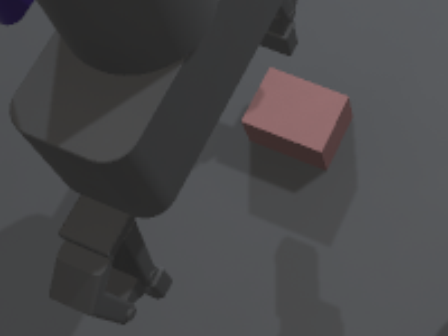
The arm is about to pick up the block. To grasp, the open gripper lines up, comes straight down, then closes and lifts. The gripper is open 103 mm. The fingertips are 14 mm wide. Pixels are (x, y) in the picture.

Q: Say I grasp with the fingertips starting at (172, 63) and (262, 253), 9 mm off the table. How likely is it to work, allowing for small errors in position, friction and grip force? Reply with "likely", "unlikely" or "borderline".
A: unlikely
